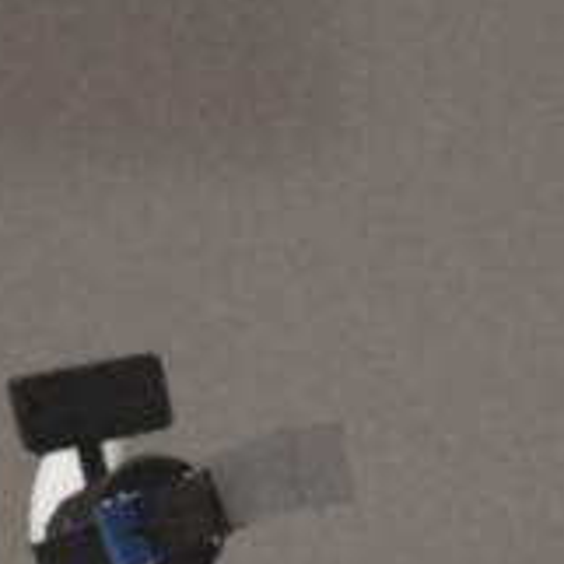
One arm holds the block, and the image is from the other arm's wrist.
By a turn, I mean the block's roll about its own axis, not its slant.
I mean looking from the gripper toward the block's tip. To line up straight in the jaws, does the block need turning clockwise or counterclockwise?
clockwise

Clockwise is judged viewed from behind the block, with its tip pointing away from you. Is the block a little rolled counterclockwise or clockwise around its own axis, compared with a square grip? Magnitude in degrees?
11 degrees counterclockwise

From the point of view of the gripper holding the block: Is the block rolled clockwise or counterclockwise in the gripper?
counterclockwise
